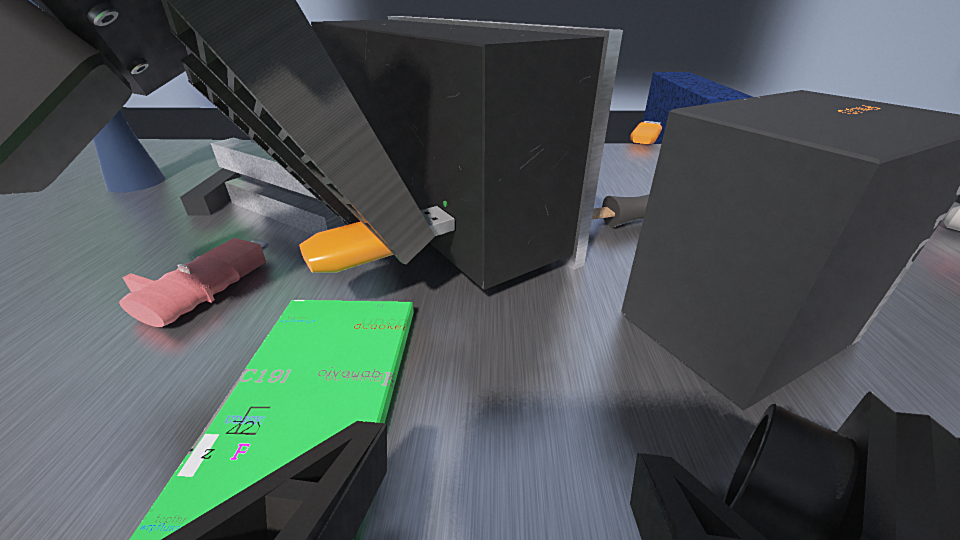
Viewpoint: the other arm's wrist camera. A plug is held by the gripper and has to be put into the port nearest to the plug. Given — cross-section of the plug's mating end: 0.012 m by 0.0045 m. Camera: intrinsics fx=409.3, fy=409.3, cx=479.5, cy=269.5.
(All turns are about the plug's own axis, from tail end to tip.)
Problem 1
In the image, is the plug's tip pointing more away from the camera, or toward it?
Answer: away
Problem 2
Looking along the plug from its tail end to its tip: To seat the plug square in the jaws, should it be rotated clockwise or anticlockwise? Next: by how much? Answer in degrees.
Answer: anticlockwise, 20.8 deg
